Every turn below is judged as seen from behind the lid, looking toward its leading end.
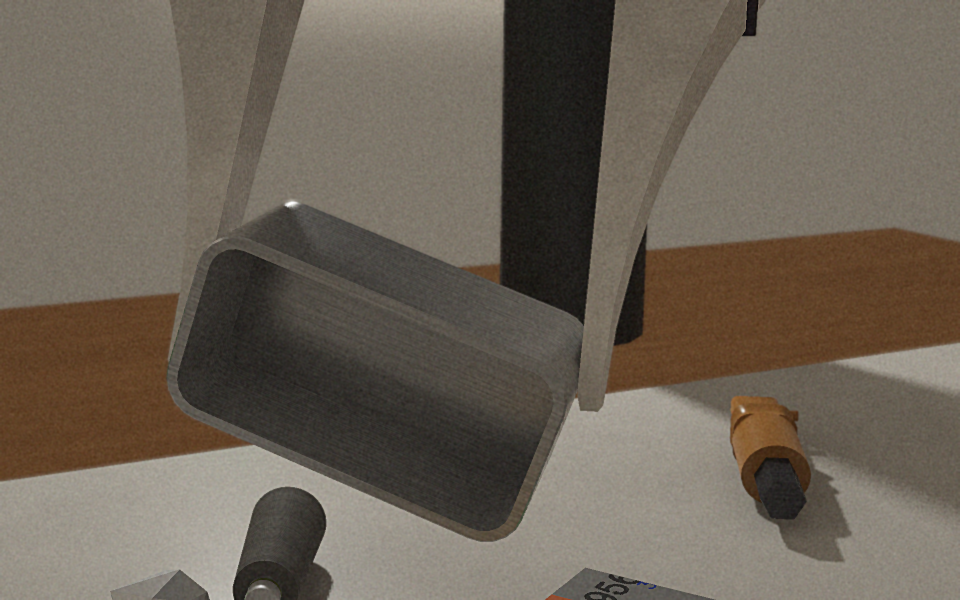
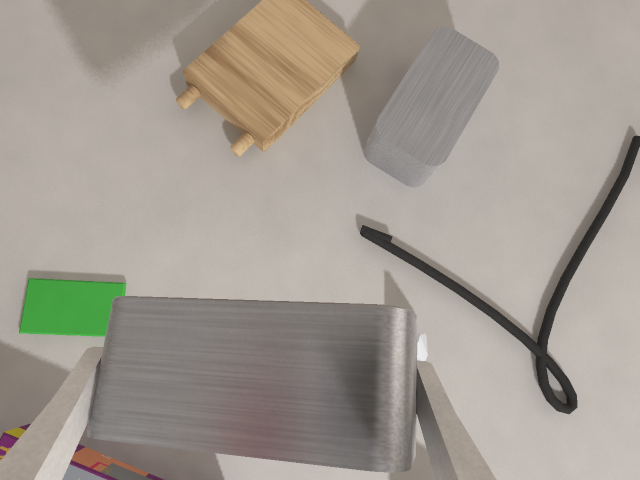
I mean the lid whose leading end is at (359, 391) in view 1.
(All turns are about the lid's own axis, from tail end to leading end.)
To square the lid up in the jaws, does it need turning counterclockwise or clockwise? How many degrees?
20° clockwise
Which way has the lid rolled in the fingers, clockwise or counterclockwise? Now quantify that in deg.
20° counterclockwise
